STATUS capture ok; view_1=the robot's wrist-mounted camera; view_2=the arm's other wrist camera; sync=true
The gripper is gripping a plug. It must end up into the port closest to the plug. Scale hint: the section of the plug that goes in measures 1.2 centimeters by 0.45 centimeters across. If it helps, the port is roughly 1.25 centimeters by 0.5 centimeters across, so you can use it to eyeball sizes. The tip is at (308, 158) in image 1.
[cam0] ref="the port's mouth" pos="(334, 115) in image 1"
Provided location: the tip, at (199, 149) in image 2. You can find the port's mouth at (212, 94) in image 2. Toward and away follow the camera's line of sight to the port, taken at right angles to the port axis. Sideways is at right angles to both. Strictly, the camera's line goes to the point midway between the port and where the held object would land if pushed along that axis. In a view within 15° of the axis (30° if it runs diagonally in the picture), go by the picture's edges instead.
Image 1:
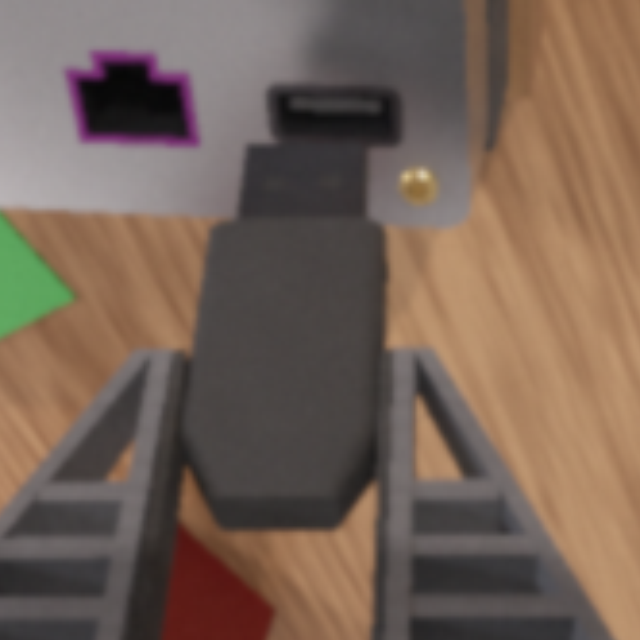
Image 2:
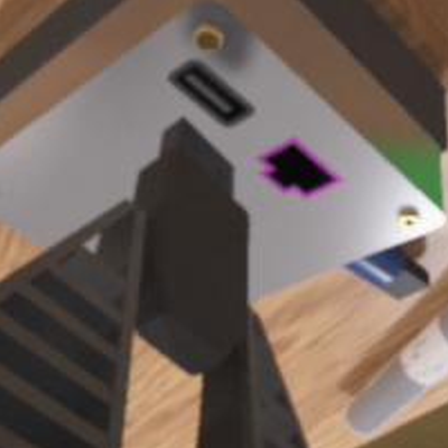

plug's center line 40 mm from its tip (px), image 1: (277, 501)
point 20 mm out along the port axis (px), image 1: (292, 216)
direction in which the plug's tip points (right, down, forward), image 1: [0.00, -0.77, 0.63]
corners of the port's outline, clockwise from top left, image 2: (173, 78), (195, 63), (249, 110), (227, 123)
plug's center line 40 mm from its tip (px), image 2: (180, 337)
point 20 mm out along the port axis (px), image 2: (195, 189)
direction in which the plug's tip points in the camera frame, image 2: [0.01, -0.64, 0.77]
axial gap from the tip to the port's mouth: 11.1 mm
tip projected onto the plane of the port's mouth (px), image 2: (208, 98)
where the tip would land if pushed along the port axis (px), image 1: (331, 105)

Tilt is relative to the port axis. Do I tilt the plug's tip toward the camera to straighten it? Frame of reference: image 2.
Yes.

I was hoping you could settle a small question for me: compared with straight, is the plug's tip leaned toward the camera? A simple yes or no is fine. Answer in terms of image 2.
No

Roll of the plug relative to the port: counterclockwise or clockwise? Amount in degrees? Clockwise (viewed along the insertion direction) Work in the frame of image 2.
clockwise, 2°

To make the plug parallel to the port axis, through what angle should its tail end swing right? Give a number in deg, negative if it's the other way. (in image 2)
-2

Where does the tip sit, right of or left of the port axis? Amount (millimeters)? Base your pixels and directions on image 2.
left, 0.5 mm

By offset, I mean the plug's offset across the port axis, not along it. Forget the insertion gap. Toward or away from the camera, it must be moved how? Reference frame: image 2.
Toward the camera
